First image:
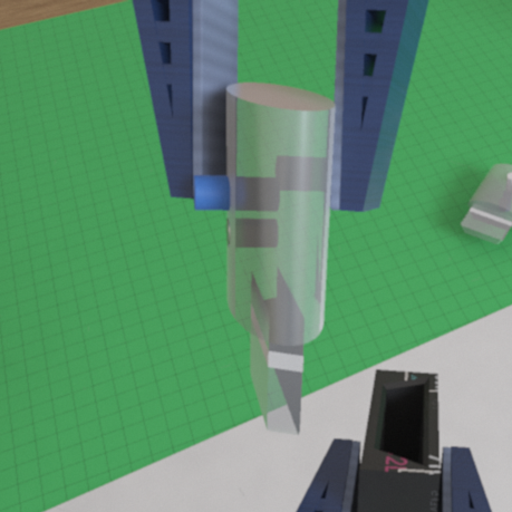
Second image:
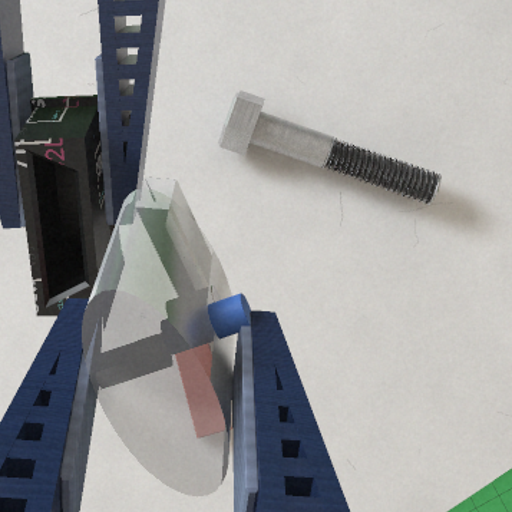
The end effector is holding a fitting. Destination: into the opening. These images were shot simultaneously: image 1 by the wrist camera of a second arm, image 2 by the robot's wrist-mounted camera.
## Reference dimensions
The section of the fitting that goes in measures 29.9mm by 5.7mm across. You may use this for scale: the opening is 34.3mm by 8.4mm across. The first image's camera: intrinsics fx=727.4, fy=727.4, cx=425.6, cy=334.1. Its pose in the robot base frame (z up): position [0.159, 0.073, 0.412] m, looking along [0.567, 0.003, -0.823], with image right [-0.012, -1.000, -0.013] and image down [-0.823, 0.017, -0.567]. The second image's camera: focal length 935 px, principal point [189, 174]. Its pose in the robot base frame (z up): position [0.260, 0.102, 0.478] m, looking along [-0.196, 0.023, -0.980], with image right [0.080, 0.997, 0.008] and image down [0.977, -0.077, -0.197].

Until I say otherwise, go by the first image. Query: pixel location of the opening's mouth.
[403, 415]

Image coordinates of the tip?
[272, 400]

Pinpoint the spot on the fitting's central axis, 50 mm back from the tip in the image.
[278, 155]

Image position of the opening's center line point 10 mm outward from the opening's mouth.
[406, 371]

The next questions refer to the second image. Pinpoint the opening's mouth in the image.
[59, 230]

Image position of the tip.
[186, 230]

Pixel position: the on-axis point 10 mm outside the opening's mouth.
[51, 251]

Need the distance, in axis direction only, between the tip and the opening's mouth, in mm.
0.9 mm

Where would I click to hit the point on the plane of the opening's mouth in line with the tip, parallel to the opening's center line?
[186, 229]

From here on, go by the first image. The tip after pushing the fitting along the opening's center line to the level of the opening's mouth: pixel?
[272, 404]

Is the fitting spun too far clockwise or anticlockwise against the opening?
anticlockwise

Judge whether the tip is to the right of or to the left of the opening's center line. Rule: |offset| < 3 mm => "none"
left

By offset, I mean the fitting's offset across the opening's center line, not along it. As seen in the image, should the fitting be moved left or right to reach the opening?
Right

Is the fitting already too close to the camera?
No

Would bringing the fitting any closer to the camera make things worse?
No

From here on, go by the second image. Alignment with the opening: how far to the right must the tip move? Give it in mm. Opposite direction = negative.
-26.2

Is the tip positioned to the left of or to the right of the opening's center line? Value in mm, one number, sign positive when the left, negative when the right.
-26.2

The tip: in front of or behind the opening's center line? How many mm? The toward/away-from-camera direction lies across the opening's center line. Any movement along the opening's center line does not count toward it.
in front, 7.7 mm

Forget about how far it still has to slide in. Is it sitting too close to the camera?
Yes
